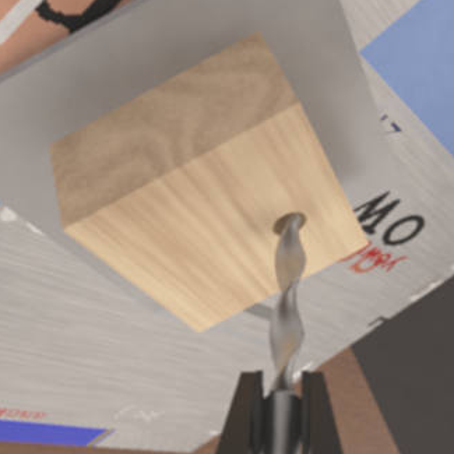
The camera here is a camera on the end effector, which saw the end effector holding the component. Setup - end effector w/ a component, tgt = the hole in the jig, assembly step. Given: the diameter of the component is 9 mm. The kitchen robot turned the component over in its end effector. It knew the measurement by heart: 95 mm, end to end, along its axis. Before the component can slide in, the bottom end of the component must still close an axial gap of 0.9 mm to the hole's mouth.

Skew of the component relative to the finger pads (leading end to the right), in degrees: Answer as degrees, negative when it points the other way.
2
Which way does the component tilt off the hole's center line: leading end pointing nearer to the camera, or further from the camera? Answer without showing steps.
further
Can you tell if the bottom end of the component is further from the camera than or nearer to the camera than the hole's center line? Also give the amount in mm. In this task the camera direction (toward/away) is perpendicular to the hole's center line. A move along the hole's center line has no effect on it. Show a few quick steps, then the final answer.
Leading end at [292, 223], hole at [289, 224]
Gap along the axis ≈ 0.9 mm
Pushed straight in, it lands at [291, 220]
Its miss has a component of 2.3 px nearer to the camera
Scale that way ≈ 1.96 px/mm
Offset = 2.3 / 1.96 = 1.2 mm
So: nearer, 1.2 mm
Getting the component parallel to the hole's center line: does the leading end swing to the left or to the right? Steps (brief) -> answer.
Leading end at [292, 223]
50 mm back along its center line: [283, 387]
If it were straight, that would be at [362, 375]
The difference has a component of 76.1 px to the left
At about 4.13 px/mm, that's 76.1 / 4.13 = 18.4 mm
Its back end leans asin(18.4 / 50) = 22° that way, so its leading end points to the right
So: left
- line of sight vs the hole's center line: 55°
